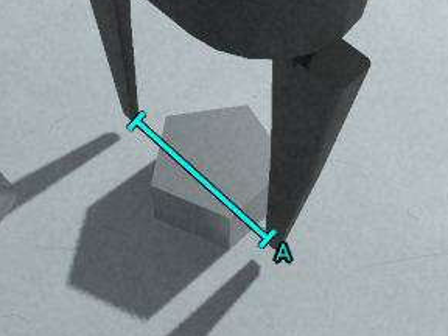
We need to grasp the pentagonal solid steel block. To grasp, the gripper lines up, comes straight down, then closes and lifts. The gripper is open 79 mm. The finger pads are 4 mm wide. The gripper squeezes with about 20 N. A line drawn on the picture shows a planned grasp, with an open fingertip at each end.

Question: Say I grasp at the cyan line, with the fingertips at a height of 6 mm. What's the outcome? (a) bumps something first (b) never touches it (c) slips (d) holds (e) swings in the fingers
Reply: d
